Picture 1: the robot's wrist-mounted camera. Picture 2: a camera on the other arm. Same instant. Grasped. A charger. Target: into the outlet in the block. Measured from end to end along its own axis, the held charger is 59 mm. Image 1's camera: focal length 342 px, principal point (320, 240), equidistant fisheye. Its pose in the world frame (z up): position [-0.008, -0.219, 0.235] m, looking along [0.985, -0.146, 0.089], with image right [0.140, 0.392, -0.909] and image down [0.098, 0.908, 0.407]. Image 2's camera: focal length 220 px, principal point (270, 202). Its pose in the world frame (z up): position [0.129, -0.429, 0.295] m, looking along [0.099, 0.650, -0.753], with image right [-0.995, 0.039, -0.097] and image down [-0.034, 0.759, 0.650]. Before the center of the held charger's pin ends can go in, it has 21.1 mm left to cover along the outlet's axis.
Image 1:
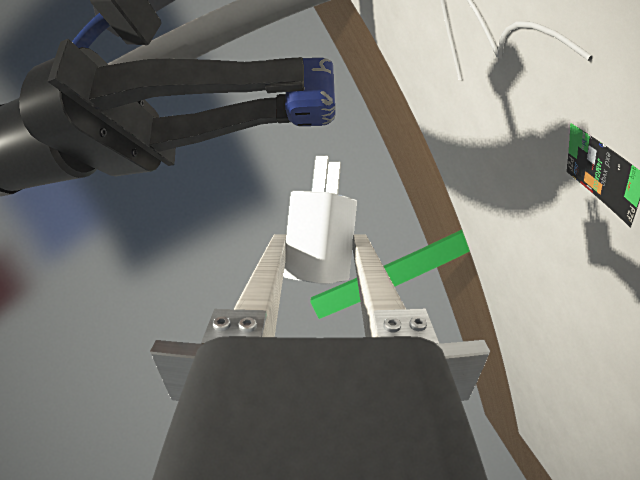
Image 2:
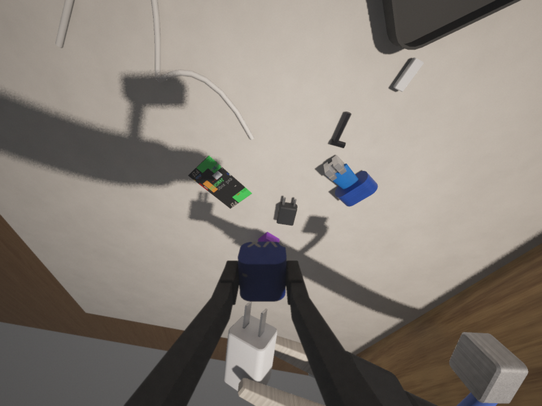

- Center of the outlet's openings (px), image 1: (303, 119)
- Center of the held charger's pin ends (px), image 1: (329, 159)
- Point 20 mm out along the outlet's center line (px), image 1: (304, 156)
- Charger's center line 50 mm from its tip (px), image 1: (318, 260)
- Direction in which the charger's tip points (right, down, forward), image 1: [0.10, -0.99, -0.03]
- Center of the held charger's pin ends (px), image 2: (256, 306)
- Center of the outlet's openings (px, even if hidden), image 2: (258, 294)
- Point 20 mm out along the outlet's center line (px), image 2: (259, 320)
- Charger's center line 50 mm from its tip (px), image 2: (248, 367)
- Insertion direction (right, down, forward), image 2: [0.00, -0.95, -0.32]
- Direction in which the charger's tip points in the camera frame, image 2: [0.12, -0.97, -0.19]
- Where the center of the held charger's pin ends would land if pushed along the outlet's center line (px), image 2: (255, 281)
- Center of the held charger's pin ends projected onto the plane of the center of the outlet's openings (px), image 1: (327, 120)
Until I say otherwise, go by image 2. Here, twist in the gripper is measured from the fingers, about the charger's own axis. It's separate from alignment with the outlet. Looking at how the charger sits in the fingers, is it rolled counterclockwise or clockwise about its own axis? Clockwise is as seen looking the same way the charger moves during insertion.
Counterclockwise
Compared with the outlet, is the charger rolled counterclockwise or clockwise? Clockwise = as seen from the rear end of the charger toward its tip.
Counterclockwise
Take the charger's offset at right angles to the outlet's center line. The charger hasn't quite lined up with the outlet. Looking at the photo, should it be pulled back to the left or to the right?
It should be pulled back to the right.
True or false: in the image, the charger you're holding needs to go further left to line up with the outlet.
False
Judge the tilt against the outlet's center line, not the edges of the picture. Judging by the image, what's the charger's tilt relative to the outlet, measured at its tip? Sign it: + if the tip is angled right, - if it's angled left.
8°
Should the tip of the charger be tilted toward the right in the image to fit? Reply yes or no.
no
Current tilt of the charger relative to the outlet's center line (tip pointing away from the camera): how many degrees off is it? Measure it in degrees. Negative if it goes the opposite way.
+7
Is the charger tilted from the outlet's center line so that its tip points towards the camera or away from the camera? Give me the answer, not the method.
Away
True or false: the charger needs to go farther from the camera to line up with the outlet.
False
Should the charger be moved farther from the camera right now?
No
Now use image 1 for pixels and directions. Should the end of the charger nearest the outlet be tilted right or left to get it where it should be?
left
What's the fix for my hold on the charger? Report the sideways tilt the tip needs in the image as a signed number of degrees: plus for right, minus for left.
-7°
